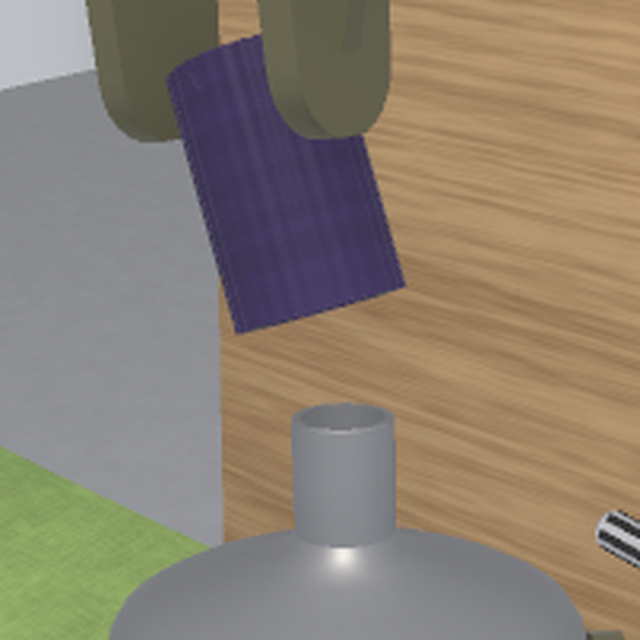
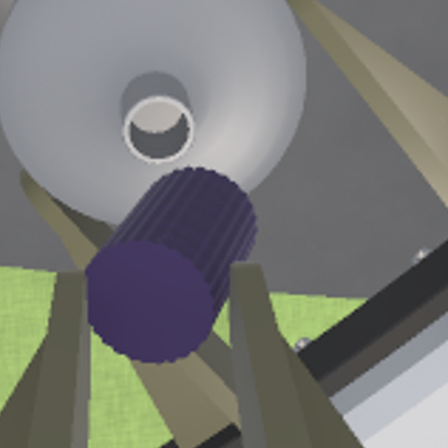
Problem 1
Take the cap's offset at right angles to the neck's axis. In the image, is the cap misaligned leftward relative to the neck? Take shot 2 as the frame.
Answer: No
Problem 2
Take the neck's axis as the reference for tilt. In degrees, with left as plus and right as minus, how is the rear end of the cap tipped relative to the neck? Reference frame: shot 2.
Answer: +18.8°
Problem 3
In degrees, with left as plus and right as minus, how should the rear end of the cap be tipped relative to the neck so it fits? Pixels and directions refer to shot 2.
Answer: -18.8°
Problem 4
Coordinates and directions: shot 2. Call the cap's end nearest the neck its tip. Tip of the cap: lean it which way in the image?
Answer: Left
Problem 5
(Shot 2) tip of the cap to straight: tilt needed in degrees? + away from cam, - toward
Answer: -3.8°
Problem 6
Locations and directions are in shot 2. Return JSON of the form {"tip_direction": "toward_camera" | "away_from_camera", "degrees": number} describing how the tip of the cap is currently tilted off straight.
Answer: {"tip_direction": "away_from_camera", "degrees": 3.8}
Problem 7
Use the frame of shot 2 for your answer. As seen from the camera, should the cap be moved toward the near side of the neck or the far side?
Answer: near
